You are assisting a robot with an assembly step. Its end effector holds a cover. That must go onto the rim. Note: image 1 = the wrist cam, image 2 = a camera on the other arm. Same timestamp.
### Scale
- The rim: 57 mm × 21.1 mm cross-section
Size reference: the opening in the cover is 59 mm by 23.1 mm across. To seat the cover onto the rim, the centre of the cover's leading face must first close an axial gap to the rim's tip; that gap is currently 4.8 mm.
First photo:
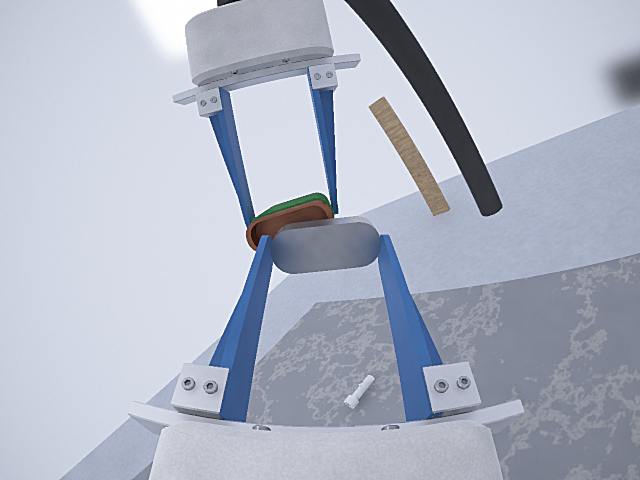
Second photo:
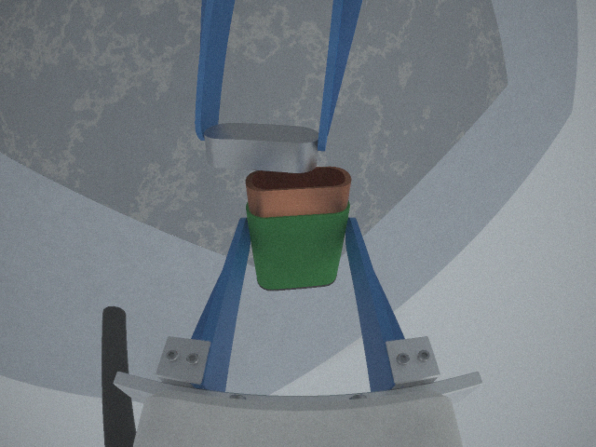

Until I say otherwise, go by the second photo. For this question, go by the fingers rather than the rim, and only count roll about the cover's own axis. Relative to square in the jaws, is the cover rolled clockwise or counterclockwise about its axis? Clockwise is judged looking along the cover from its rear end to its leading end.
Counterclockwise
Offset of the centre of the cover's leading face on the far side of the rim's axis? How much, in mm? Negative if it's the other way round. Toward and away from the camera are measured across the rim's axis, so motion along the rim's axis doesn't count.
12
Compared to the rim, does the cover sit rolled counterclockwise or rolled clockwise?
Clockwise
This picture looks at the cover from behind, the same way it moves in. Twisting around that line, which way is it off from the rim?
Clockwise.
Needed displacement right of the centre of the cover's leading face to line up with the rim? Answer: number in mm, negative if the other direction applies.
20
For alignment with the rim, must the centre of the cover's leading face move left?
No
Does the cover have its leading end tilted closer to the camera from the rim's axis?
Yes
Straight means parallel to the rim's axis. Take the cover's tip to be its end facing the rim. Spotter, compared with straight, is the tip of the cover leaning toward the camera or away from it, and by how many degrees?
Toward the camera, 3.2°
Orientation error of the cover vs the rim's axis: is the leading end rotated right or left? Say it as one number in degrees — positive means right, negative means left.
-3.2
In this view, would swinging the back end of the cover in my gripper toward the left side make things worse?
No
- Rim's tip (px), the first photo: (288, 228)
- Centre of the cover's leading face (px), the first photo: (325, 240)
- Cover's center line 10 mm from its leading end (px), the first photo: (325, 245)
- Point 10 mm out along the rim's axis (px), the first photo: (287, 231)
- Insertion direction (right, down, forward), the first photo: [-0.01, -0.21, 0.98]
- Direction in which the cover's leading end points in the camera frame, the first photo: [0.03, -0.28, 0.96]
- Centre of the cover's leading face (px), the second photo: (261, 159)
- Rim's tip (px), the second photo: (299, 177)
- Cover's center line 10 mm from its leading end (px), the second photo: (261, 143)
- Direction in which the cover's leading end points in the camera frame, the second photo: [-0.07, 0.77, 0.63]
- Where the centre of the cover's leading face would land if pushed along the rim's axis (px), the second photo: (261, 167)
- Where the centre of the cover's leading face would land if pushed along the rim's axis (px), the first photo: (325, 238)
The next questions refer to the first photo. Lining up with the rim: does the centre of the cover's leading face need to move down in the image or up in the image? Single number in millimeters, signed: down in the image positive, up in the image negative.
-7
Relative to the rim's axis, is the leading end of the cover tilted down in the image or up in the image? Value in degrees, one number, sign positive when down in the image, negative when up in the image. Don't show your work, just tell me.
-3.9
